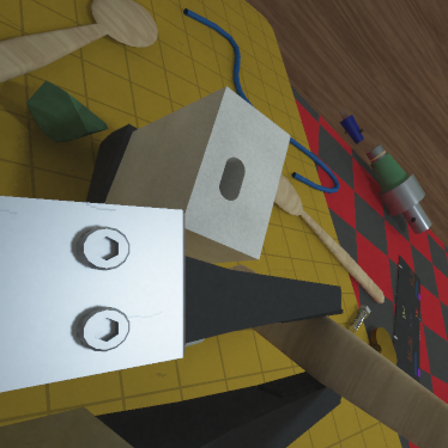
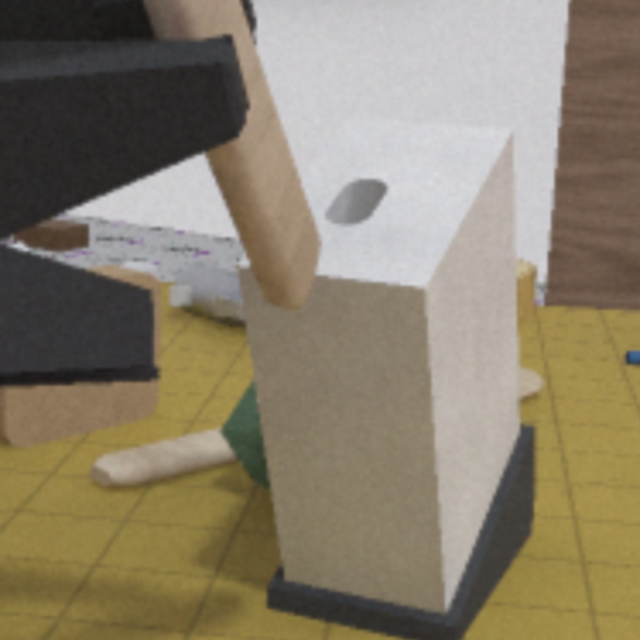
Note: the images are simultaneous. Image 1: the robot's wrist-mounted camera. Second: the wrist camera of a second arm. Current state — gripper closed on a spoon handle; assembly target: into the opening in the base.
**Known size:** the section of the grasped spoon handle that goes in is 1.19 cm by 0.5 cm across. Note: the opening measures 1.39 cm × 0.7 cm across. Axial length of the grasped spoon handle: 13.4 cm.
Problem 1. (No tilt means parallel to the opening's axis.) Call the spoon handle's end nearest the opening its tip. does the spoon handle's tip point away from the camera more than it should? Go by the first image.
yes

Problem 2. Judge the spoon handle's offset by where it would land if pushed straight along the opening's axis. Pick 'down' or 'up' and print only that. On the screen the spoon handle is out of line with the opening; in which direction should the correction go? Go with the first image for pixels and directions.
up

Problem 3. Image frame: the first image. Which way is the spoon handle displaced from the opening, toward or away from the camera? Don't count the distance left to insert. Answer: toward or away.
toward

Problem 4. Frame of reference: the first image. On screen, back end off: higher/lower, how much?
Lower, 19°

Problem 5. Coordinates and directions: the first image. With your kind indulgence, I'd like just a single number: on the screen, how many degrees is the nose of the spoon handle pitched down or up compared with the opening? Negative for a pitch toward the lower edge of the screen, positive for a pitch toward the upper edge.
+19°

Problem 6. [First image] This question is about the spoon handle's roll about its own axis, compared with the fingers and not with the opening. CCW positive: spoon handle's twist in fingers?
-22°
